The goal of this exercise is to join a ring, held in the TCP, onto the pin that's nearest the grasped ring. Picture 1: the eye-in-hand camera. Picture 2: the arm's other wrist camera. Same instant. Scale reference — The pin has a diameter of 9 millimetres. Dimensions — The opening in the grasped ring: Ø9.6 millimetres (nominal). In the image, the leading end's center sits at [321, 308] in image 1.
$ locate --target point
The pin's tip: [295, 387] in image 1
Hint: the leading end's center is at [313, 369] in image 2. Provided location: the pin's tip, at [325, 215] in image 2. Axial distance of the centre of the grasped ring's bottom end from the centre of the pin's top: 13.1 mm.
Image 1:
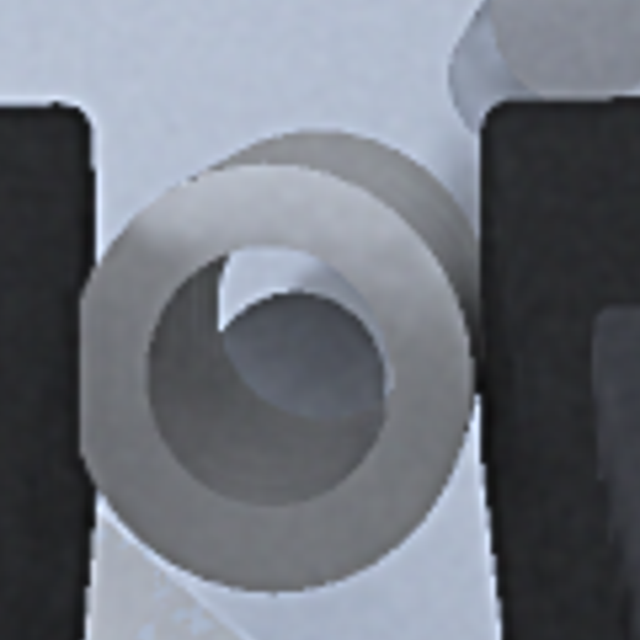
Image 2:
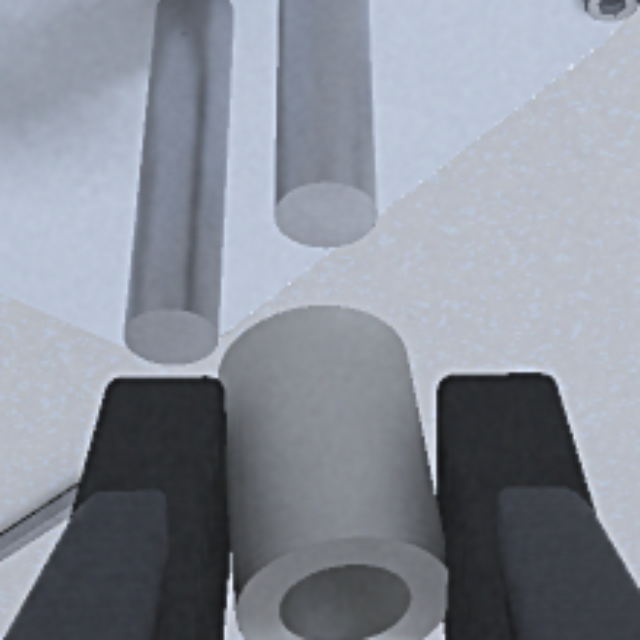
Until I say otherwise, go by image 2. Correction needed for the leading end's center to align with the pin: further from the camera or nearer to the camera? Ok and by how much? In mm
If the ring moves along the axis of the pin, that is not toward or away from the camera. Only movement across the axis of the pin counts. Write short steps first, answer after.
Leading end at [313, 369], pin at [325, 215]
Gap along the axis ≈ 13.1 mm
Pushed straight on, it lands at [312, 242]
Its miss has a component of 26.3 px further from the camera
Scale that way ≈ 7.19 px/mm
Offset = 26.3 / 7.19 = 3.7 mm
Answer: nearer, 3.7 mm
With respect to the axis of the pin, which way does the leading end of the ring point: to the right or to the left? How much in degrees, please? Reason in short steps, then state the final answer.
Leading end at [313, 369]
20 mm back along its center line: [342, 585]
If it were straight, that would be at [313, 603]
The difference has a component of 29.1 px to the right
At about 13.71 px/mm, that's 29.1 / 13.71 = 2.1 mm
Its tail end leans asin(2.1 / 20) = 6° that way, so its leading end points to the left
Answer: left, 6°
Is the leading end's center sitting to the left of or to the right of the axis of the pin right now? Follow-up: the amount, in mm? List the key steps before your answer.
Leading end at [313, 369], pin at [325, 215]
Gap along the axis ≈ 13.1 mm
Pushed straight on, it lands at [312, 242]
Its miss has a component of 13.2 px to the left
Scale that way ≈ 11.4 px/mm
Offset = 13.2 / 11.4 = 1.2 mm
Answer: left, 1.2 mm
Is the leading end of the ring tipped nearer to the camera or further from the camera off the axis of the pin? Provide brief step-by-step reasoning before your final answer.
Leading end at [313, 369]
20 mm back along its center line: [342, 585]
If it were straight, that would be at [313, 603]
The difference has a component of 15.4 px nearer to the camera
At about 6.62 px/mm, that's 15.4 / 6.62 = 2.3 mm
Its tail end leans asin(2.3 / 20) = 7° that way, so its leading end points further from the camera
Answer: further
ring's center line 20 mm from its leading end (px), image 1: [272, 369]
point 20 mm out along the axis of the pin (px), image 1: [296, 397]
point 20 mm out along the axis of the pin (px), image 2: [327, 418]
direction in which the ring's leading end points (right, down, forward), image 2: [-0.11, -0.57, 0.82]
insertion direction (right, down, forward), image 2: [0.00, -0.66, 0.75]
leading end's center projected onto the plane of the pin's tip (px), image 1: [318, 309]
